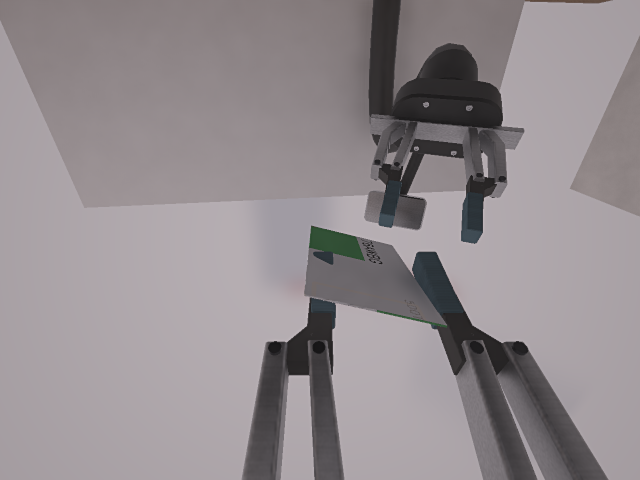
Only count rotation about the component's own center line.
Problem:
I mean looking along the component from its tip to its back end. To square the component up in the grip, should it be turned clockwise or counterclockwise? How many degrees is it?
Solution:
clockwise, 14.2°
